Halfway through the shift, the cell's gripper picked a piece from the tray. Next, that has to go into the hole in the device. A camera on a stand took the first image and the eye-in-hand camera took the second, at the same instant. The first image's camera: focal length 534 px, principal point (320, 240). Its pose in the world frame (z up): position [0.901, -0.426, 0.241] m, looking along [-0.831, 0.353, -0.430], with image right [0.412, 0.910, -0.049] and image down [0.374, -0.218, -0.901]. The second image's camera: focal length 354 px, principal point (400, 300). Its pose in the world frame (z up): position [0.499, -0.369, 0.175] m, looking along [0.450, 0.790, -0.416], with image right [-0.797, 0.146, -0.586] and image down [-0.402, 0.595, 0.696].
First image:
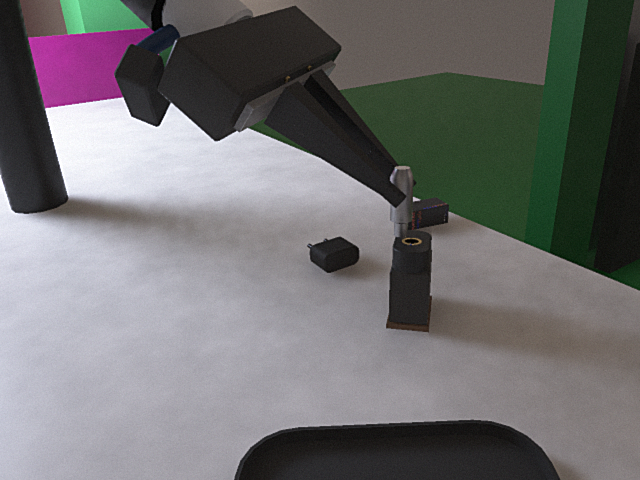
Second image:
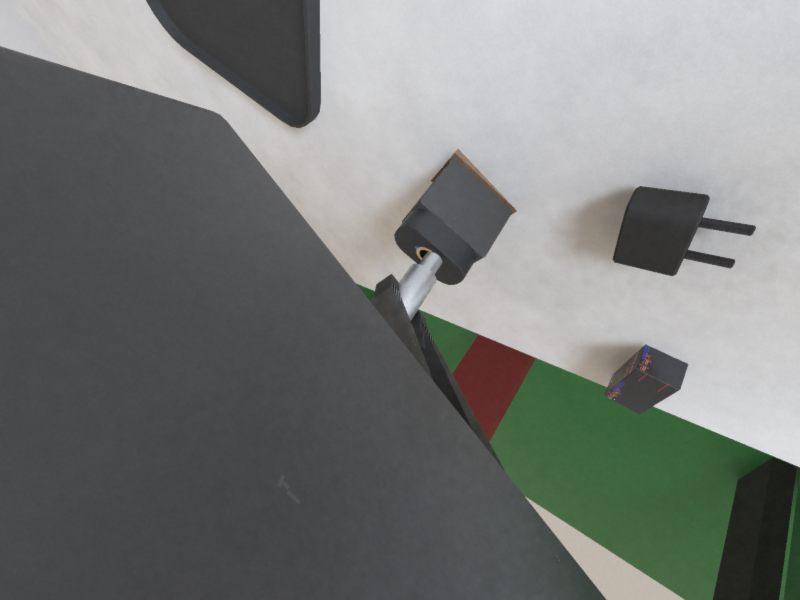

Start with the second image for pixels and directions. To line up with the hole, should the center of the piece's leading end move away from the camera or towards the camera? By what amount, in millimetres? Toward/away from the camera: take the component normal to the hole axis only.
8.2 mm away

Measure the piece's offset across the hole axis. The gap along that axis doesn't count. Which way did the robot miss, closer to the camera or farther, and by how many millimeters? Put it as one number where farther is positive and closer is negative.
-8.2 mm
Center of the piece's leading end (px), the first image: (400, 236)
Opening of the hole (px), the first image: (411, 241)
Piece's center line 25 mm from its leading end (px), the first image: (401, 205)
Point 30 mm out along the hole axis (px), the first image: (412, 203)
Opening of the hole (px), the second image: (427, 256)
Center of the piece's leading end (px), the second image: (435, 256)
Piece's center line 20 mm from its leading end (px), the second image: (417, 282)
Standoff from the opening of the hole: 2.2 mm
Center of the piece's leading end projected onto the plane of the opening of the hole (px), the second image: (437, 254)
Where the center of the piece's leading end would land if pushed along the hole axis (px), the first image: (400, 239)
